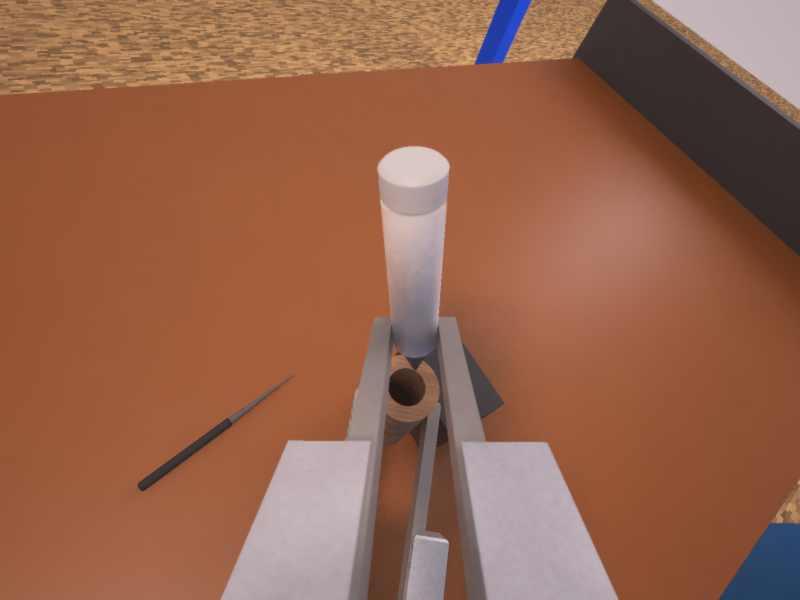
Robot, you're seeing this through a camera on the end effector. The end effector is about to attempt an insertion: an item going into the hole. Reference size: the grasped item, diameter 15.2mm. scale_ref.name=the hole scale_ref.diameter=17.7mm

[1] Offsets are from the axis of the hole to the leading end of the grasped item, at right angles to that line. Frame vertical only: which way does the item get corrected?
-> Toward the top
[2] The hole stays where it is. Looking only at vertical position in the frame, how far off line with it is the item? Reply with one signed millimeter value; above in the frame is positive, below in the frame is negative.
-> -0.7 mm
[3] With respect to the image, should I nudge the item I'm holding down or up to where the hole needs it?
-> up
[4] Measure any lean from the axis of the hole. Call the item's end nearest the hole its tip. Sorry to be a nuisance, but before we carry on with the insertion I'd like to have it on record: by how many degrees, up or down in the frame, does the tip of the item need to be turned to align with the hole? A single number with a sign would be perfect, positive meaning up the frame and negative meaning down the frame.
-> +9°
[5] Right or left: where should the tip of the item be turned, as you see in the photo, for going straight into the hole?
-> left
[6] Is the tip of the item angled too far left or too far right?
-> Too far right
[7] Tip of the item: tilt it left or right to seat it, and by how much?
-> Left by 14°
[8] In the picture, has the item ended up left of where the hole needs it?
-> Yes
